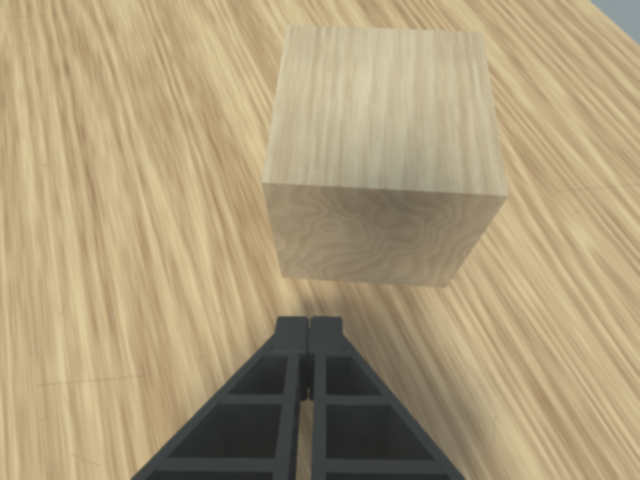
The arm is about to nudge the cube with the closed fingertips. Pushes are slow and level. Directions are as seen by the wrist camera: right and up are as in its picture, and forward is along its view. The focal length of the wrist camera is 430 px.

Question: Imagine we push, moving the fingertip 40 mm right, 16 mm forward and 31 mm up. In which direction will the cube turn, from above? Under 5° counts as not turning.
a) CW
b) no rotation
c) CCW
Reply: c
